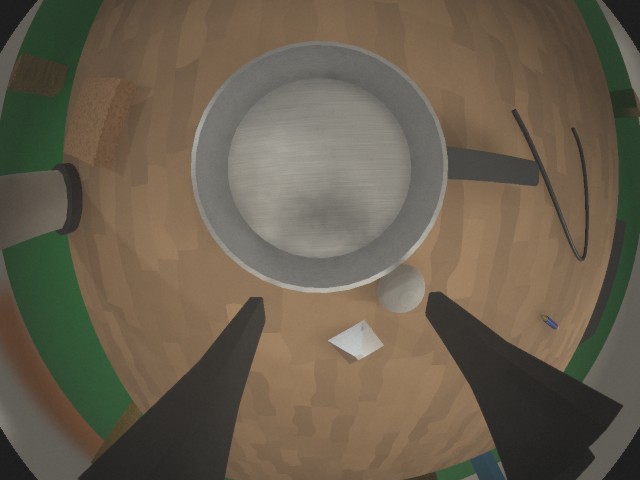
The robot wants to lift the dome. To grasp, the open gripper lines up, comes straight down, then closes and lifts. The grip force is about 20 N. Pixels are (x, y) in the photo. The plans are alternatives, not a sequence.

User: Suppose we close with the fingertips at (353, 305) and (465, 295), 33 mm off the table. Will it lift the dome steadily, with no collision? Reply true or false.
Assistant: false

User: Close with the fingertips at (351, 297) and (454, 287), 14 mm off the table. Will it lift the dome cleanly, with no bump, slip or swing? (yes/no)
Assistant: no
